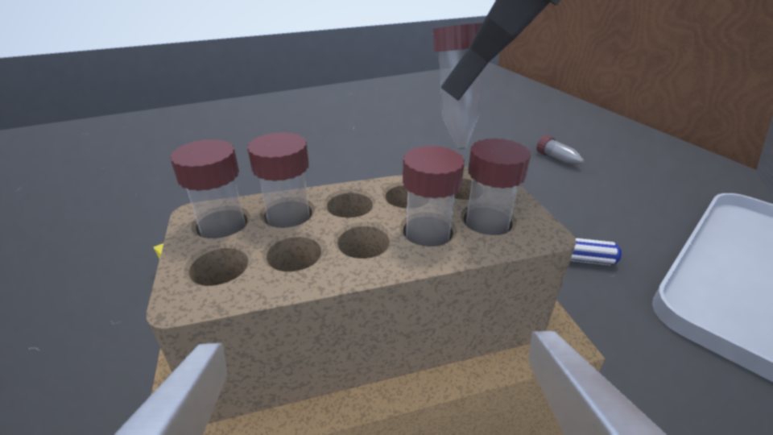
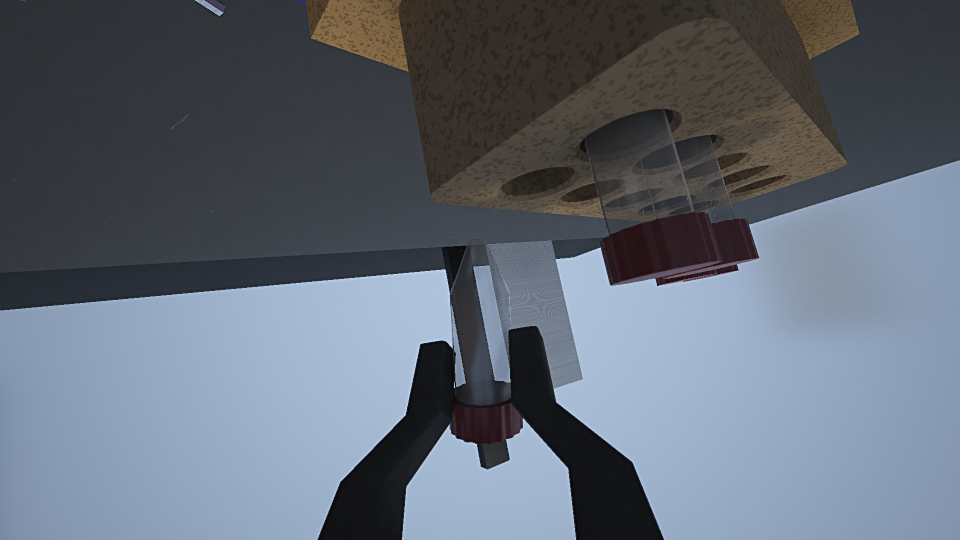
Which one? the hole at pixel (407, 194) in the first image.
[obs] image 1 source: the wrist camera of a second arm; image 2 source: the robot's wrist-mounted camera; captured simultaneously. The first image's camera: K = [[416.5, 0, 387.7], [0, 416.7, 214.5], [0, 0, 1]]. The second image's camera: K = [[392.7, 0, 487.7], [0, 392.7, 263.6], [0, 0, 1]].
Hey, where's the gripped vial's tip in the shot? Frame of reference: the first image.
(461, 148)

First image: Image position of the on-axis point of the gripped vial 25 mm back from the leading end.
(459, 95)

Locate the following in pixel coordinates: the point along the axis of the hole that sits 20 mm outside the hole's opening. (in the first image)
(409, 153)

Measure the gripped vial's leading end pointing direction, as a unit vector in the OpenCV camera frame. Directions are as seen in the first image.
[0.10, 0.93, 0.36]

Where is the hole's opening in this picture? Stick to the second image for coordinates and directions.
(592, 194)

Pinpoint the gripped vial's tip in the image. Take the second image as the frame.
(476, 239)

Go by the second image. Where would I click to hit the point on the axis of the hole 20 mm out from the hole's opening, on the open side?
(608, 255)

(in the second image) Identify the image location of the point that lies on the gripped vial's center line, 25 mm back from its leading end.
(481, 325)

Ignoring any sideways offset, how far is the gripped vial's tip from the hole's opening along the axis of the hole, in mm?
9.0 mm

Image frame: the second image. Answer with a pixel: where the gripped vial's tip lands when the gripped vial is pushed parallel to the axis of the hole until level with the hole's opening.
(471, 209)

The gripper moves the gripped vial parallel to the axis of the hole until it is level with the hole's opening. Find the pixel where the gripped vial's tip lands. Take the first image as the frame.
(459, 164)

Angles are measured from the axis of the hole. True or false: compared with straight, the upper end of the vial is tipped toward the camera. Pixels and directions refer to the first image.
False

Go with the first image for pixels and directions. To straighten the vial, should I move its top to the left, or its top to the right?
Top to the right

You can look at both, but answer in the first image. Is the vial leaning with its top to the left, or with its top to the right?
Top to the left

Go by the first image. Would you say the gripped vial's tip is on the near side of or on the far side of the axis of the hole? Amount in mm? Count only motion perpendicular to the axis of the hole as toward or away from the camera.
31.6 mm to the far side

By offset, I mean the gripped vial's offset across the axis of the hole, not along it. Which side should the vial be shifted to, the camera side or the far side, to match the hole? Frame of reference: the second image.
The far side, 14.5 mm.
